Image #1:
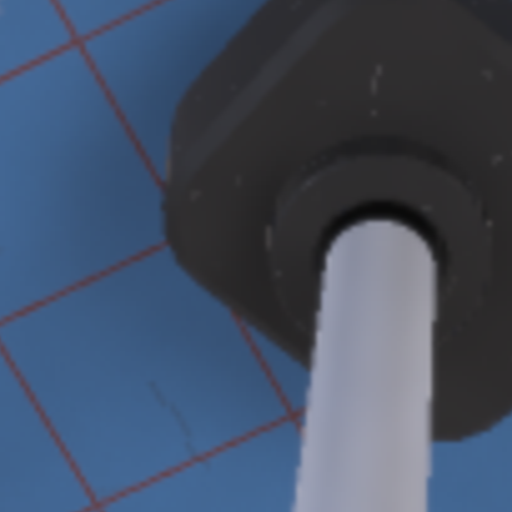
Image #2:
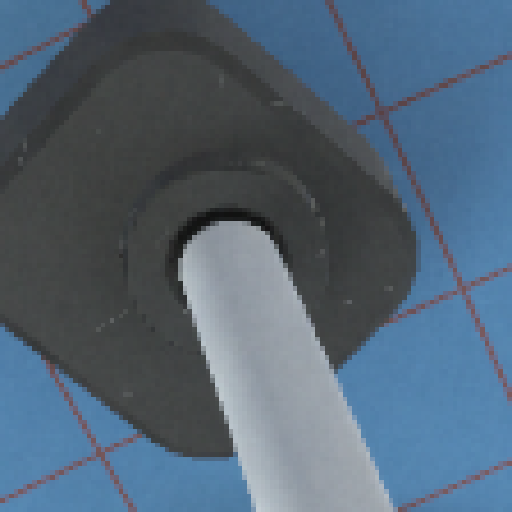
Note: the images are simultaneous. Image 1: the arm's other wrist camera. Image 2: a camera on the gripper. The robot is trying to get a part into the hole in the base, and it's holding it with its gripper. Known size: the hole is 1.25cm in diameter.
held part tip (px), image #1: (379,270)
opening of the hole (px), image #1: (380,259)
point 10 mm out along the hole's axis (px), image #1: (384,301)
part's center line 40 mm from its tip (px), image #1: (364,458)
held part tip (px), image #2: (230,268)
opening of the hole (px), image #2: (227,264)
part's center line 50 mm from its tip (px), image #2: (312,480)
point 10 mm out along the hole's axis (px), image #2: (234,298)
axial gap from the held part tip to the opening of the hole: 2.0 mm
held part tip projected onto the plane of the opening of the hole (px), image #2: (228,261)
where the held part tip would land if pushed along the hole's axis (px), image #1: (379,262)

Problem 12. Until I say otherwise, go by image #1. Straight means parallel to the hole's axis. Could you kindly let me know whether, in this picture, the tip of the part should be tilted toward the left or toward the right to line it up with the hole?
The tip should be tilted toward the left.
